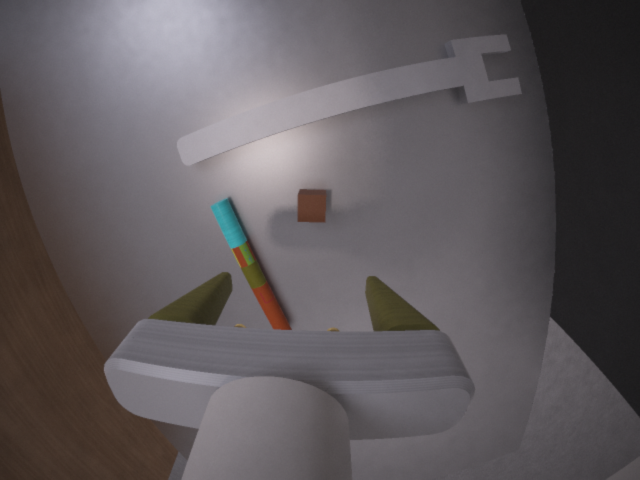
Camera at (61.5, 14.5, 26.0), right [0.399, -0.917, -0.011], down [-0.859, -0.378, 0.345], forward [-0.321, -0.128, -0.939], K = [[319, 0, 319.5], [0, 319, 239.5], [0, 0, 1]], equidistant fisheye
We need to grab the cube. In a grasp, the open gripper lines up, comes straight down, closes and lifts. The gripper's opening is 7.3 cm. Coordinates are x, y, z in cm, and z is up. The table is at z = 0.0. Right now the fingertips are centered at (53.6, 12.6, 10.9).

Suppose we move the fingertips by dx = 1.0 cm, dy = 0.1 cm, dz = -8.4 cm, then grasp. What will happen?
The fingers miss it, and close on air.

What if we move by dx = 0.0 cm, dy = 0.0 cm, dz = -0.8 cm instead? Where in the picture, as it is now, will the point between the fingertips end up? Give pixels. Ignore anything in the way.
(299, 277)

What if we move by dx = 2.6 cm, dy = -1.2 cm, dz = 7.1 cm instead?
(347, 337)

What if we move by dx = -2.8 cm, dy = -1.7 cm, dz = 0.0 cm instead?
(307, 333)

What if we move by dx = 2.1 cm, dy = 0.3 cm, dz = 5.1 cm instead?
(300, 302)

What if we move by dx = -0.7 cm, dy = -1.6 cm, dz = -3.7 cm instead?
(320, 275)

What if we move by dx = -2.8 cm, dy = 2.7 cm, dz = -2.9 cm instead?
(247, 282)

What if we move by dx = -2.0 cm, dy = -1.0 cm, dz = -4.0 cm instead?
(305, 286)

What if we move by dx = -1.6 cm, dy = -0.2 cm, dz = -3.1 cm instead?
(294, 282)
